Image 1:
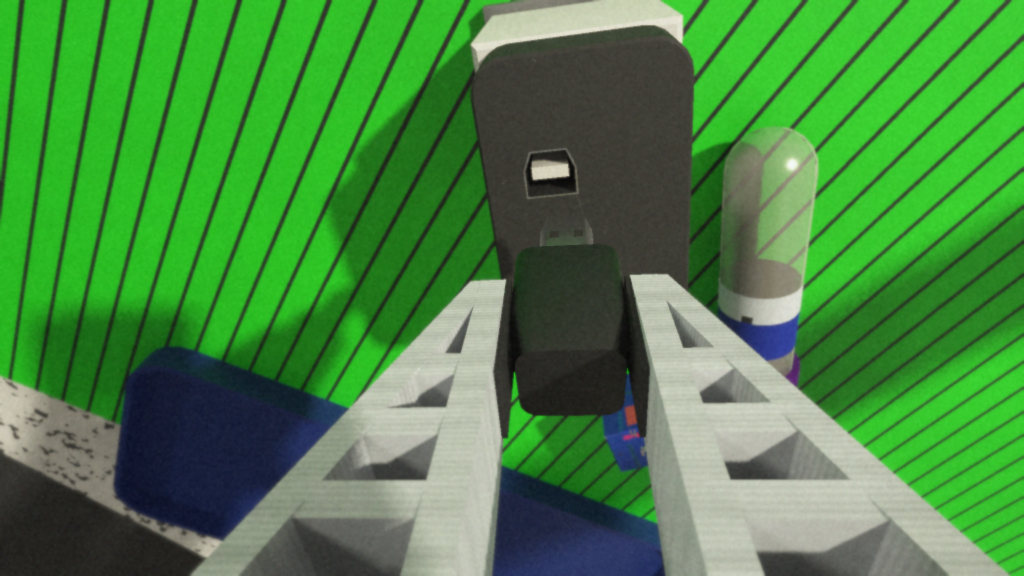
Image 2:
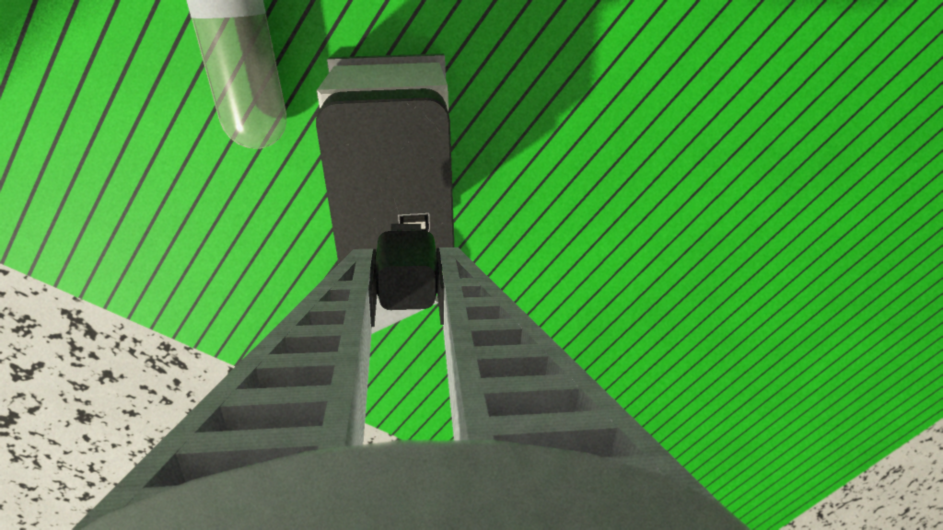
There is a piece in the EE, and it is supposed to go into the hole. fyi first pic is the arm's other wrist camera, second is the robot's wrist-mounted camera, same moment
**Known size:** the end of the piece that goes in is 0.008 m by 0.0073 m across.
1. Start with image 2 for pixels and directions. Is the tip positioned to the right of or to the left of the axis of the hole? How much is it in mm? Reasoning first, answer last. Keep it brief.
Tip at (406, 235), hole at (414, 226)
Gap along the axis ≈ 15.1 mm
Pushed straight in, it lands at (406, 213)
Its miss has a component of 8.0 px to the left
Scale that way ≈ 3.35 px/mm
Offset = 8.0 / 3.35 = 2.4 mm
Final answer: Left, 2.4 mm
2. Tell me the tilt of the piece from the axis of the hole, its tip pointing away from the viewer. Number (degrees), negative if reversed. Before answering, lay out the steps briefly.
Tip at (406, 235)
30 mm back along its center line: (407, 284)
If it were straight, that would be at (406, 295)
The difference has a component of 10.6 px toward the viewer
At about 3.81 px/mm, that's 10.6 / 3.81 = 2.8 mm
Its rear end leans asin(2.8 / 30) = 5° that way, so its tip points away from the viewer
Final answer: 5
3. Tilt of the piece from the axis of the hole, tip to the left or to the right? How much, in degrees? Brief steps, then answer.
Tip at (406, 235)
30 mm back along its center line: (407, 284)
If it were straight, that would be at (406, 295)
The difference has a component of 0.4 px to the right
At about 4.54 px/mm, that's 0.4 / 4.54 = 0.1 mm
Its rear end leans asin(0.1 / 30) = 0° that way
Final answer: 0 deg
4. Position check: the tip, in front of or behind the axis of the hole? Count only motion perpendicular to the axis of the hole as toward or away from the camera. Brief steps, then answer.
Image 2: tip at (406, 235), hole at (414, 226)
Image 1: tip at (566, 234), hole at (550, 173)
Let g be the gap along the axis, d the offset away from image 2's camera, and s the offset to the right in image 2
s ≈ -2.4 mm
In image 2 it looks 2.4 mm out along the axis: 0.43 g + 0.9 d + 0.02 s = 2.4
In image 1 it looks 9.3 mm out along the axis: 0.35 g - 0.93 d + 0.07 s = 9.3
Solving: g = 15.1 mm, d = -4.5 mm
Final answer: In front
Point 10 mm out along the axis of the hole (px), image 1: (549, 195)
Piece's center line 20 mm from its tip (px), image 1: (568, 316)
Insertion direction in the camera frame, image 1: [0.06, -0.53, 0.85]
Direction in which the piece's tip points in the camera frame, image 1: [0.06, -0.61, 0.79]
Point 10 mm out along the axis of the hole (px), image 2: (415, 241)
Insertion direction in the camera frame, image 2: [-0.11, -0.49, 0.86]
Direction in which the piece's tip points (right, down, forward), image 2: [-0.12, -0.41, 0.90]
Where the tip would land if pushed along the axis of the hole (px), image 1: (564, 196)
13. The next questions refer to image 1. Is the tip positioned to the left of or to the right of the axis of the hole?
Right
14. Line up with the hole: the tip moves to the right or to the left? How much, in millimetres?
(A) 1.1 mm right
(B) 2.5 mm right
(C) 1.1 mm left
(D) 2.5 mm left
D
